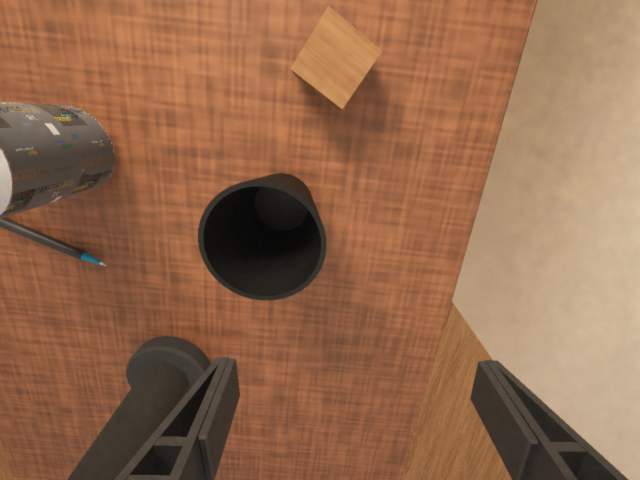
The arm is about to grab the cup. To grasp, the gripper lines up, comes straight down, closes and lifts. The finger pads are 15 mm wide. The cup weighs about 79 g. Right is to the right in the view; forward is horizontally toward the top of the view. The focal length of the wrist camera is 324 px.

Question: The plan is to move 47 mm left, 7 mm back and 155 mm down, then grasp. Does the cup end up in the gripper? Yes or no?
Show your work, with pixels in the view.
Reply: Open fingertips: (228, 231) and (322, 231)
Their height above the table: 66 mm
Way in: a finger hits the cup at (324, 241).
Answer: No

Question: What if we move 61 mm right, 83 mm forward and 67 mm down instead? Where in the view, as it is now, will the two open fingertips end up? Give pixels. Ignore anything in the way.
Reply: (410, 92) and (587, 92)

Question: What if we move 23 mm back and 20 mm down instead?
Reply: (256, 385) and (441, 387)

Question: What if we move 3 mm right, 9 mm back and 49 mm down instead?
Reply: (274, 310) and (430, 312)

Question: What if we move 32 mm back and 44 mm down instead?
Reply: (268, 359) and (420, 361)

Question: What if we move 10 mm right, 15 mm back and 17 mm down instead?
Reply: (280, 374) and (474, 376)

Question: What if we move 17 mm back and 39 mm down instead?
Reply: (264, 339) and (427, 341)

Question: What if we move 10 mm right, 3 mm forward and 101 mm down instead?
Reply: (298, 244) and (418, 245)
